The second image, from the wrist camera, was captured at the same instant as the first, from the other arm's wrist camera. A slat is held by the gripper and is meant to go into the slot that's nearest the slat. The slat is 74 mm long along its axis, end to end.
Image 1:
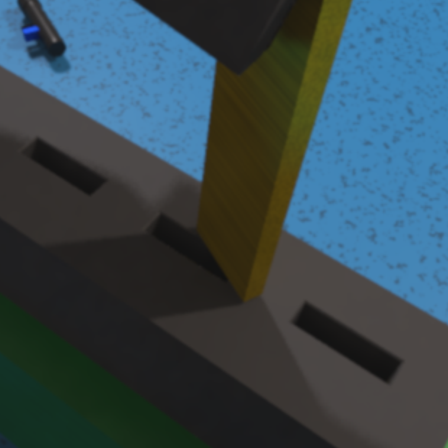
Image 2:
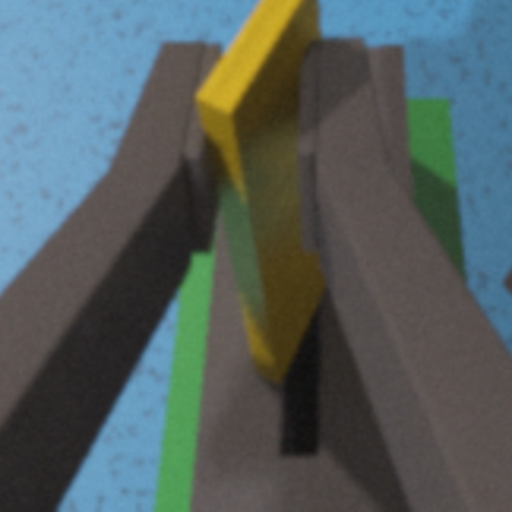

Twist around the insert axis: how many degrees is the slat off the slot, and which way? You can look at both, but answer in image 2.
26°, clockwise
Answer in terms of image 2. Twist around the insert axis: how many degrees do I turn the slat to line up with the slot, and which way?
26°, counterclockwise
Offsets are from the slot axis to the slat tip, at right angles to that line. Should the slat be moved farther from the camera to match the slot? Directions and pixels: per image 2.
No
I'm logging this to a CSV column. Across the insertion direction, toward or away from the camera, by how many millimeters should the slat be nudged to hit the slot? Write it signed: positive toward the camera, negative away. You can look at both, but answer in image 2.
7.8
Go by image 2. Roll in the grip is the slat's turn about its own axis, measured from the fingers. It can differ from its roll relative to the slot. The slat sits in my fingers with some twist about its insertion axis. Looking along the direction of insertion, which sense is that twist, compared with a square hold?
Clockwise
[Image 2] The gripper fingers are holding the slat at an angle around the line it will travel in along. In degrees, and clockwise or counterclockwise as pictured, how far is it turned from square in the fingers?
26 degrees, clockwise
